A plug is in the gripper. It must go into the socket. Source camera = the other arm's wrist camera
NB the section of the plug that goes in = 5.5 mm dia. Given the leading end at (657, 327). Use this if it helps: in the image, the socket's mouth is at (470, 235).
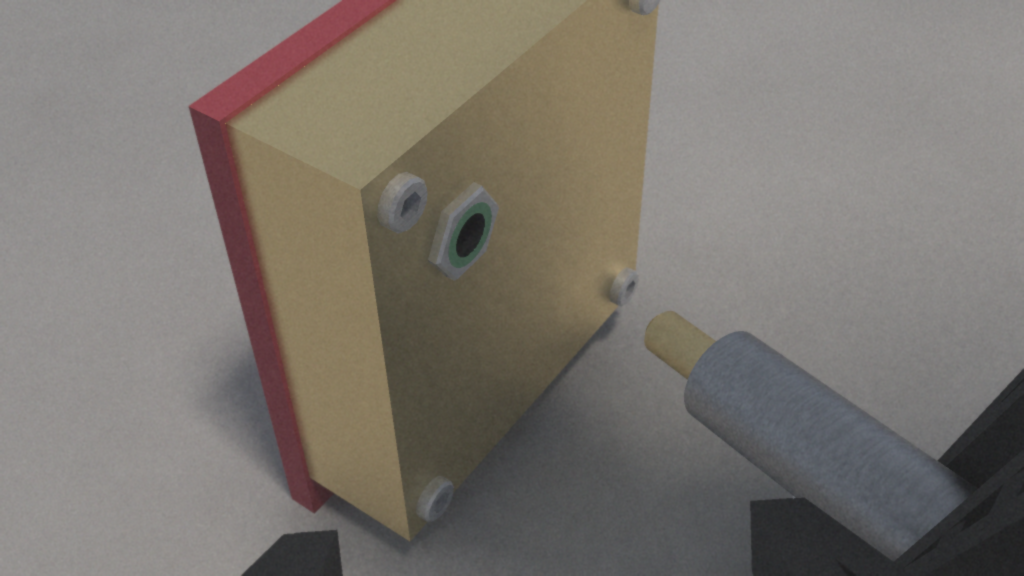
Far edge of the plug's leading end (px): (665, 332)
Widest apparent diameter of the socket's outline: 48 px
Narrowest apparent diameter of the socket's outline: 22 px
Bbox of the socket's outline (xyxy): [455, 212, 484, 257]
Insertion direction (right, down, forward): [-0.81, -0.41, 0.41]
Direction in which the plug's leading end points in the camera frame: [-0.57, -0.46, 0.68]
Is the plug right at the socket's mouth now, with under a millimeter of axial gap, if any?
No
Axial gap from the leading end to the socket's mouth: 0.0274 m
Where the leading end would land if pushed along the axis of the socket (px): (471, 236)
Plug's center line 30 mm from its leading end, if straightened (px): (898, 446)
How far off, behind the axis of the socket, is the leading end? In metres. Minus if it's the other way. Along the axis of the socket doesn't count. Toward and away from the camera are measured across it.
+0.0006
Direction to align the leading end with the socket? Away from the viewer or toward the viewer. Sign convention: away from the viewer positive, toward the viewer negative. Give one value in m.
-0.0006
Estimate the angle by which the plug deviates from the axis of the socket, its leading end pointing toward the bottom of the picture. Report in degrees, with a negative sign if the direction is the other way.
-8
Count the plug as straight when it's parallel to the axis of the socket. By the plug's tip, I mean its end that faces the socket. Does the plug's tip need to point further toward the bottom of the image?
Yes
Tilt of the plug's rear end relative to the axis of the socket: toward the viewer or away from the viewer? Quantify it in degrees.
Toward, 19°
